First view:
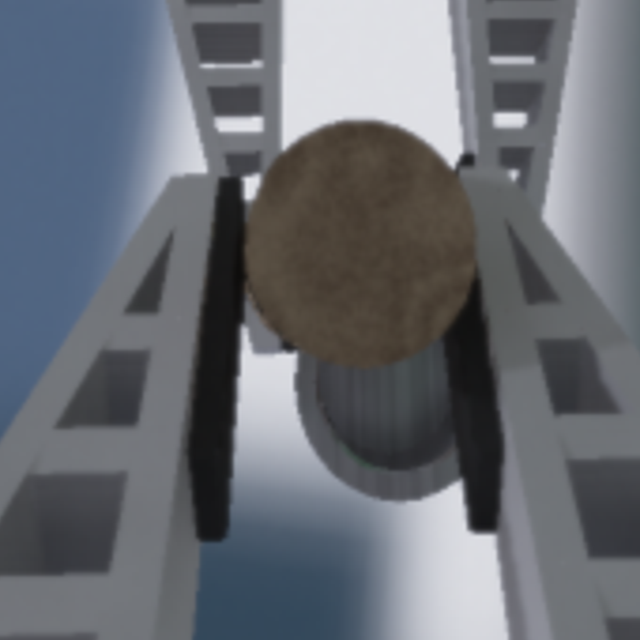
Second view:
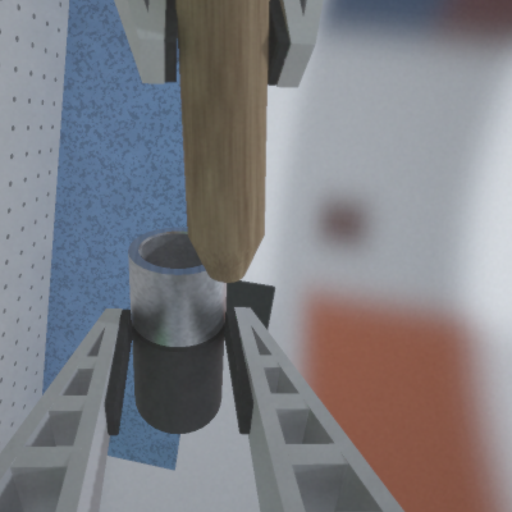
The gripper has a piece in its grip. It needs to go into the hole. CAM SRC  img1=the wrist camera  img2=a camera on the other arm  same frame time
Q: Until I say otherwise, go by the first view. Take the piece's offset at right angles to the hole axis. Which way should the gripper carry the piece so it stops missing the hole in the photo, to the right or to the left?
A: It should carry it to the right.
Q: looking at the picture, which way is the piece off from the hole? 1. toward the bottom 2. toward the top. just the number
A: 2
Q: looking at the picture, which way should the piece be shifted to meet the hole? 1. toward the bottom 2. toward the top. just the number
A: 1
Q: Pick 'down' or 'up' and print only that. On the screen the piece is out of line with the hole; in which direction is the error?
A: up
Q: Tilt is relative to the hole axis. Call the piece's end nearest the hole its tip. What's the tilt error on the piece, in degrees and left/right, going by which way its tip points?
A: 3° left
